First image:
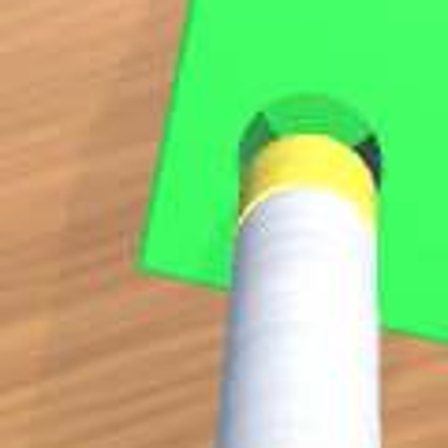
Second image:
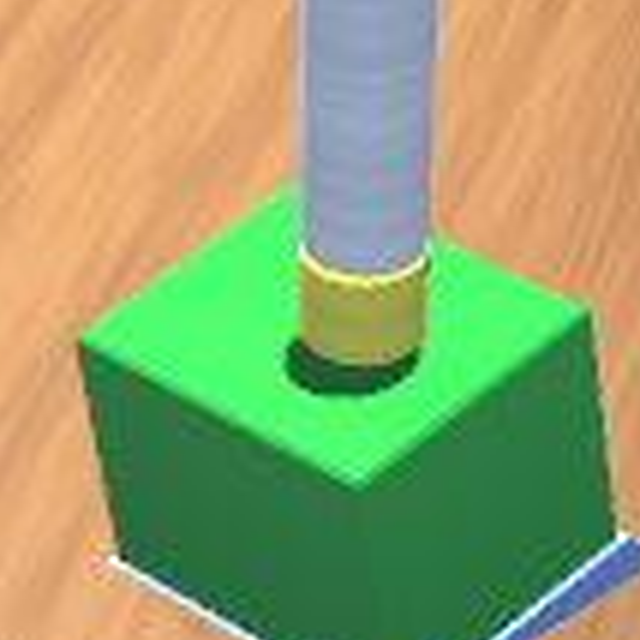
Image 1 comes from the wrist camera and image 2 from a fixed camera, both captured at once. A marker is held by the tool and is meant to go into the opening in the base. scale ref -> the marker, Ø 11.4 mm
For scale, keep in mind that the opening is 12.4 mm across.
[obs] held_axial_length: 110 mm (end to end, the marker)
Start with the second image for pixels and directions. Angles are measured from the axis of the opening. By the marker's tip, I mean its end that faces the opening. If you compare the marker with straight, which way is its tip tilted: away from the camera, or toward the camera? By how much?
Away from the camera, 3 degrees
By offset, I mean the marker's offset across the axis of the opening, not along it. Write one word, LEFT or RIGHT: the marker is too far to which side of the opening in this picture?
RIGHT
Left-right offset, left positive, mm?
-1.2 mm
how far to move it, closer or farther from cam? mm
farther, 0.9 mm
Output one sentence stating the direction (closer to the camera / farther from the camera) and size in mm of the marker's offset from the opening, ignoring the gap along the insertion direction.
The marker is 0.9 mm closer to the camera.
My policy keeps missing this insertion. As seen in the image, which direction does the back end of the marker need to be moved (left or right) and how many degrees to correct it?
Left, 7 degrees
